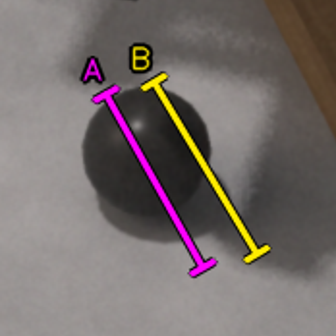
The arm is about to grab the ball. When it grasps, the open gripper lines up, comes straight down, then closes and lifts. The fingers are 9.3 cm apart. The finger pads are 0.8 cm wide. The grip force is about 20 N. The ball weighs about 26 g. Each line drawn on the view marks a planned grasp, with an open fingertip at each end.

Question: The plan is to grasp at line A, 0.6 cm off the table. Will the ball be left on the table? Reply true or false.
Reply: false
